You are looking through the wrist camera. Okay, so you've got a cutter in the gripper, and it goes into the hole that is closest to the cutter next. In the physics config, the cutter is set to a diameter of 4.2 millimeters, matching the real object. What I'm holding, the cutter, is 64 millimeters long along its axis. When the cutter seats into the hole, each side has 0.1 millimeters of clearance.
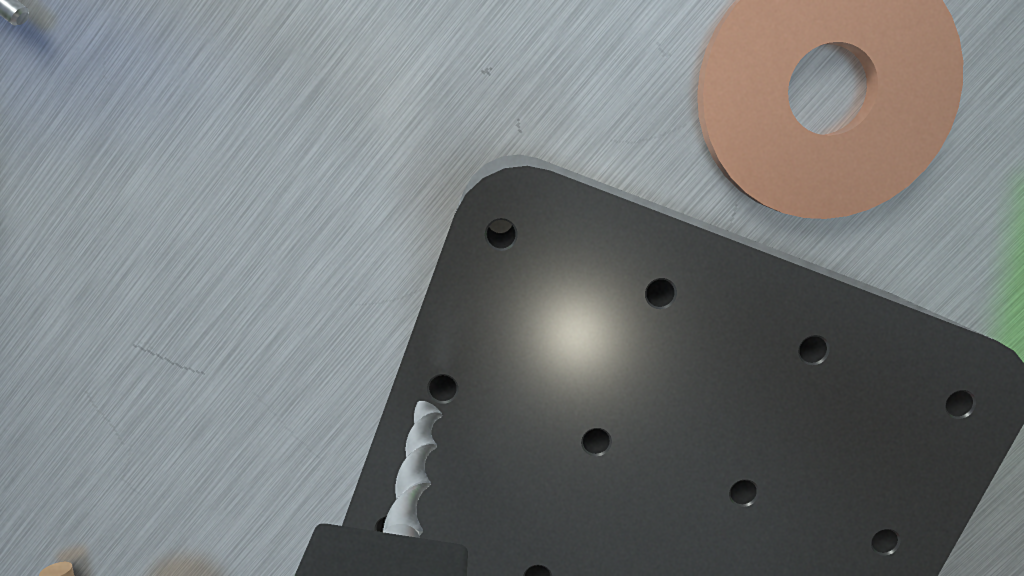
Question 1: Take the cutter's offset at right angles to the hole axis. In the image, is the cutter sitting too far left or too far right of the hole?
Left
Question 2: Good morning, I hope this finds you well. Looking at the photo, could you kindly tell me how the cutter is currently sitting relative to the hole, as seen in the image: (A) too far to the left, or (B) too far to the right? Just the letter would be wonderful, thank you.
A
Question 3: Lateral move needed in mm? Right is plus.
1.4 mm
